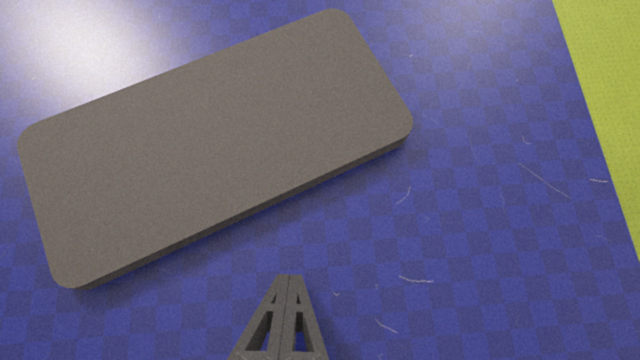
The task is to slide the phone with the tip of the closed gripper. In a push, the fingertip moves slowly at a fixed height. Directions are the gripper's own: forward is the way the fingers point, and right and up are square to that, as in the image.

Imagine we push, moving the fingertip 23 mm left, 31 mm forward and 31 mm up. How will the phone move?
It slides along with almost no turn.

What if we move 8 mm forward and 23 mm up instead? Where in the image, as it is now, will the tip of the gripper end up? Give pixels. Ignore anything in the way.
(290, 216)
